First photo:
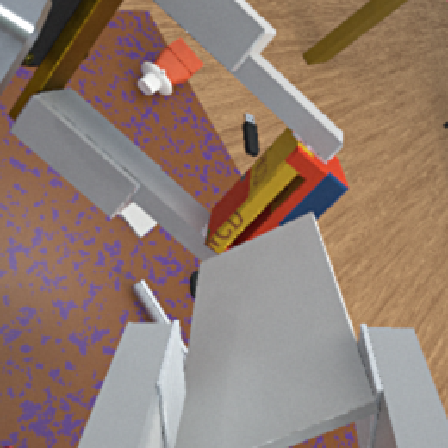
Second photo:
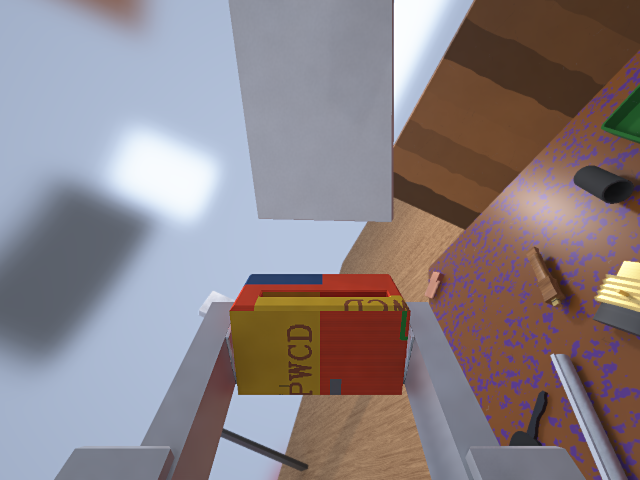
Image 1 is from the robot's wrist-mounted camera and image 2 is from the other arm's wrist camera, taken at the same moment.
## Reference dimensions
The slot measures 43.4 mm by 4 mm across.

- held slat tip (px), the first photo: (256, 241)
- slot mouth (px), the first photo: (264, 215)
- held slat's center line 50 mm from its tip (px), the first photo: (263, 334)
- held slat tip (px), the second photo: (320, 219)
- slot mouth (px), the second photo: (324, 293)
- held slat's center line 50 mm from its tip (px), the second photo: (306, 23)
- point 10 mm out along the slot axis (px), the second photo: (324, 266)
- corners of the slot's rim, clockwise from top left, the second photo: (262, 290), (386, 290), (389, 296), (260, 296)
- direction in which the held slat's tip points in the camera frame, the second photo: [0.07, 0.95, 0.29]
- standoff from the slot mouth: 27 mm
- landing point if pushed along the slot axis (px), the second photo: (320, 299)
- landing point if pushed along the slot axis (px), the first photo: (258, 206)

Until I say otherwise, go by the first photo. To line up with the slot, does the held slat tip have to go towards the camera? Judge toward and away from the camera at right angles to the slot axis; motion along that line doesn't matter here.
no

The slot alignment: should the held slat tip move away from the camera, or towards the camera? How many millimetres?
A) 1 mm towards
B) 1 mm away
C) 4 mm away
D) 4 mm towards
C

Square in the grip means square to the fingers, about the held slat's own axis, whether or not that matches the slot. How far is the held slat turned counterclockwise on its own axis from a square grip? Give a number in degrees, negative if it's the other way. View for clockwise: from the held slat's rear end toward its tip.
26.5

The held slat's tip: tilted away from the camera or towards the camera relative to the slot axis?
away

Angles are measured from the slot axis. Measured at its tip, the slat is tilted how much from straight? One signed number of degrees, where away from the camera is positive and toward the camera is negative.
+2.9°

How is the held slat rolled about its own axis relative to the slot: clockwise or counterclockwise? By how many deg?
clockwise, 22.9 deg

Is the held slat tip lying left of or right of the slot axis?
left

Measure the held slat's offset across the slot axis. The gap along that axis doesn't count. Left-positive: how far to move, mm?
-2 mm

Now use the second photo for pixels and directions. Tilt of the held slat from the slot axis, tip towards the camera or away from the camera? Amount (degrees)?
towards, 0.3 deg
